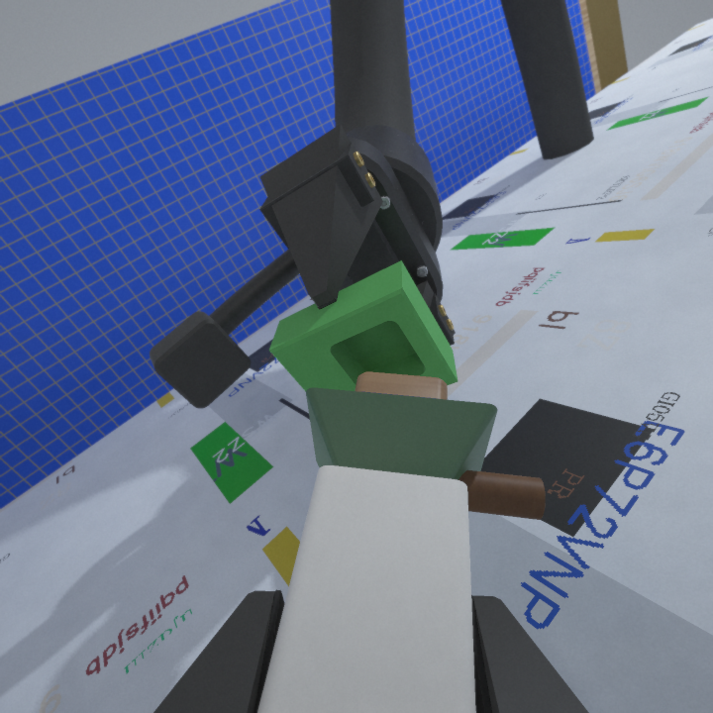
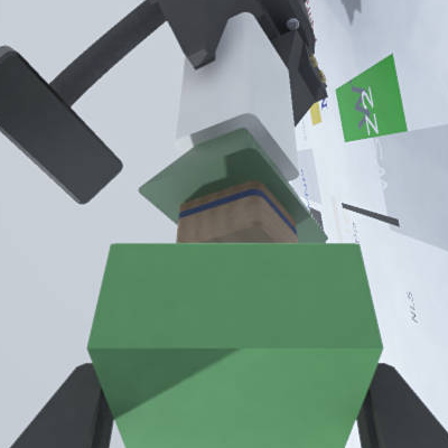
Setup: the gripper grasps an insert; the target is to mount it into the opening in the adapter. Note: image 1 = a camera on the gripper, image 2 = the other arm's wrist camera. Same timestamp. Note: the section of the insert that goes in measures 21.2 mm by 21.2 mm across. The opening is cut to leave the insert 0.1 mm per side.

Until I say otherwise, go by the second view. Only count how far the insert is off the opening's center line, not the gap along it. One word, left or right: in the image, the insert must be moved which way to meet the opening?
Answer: left

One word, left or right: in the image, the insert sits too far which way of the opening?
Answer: right

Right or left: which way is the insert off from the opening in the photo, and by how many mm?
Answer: Right, 1.5 mm

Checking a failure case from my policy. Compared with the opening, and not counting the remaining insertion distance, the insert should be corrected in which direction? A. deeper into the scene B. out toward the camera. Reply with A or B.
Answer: B

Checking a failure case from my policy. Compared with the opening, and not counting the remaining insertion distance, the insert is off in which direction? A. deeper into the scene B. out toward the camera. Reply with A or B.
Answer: A

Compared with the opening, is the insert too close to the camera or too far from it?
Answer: Too far

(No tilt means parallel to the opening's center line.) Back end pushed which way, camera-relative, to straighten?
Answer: Away from the camera.

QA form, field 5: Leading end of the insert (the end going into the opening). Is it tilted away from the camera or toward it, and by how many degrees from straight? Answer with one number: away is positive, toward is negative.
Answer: 5.9°
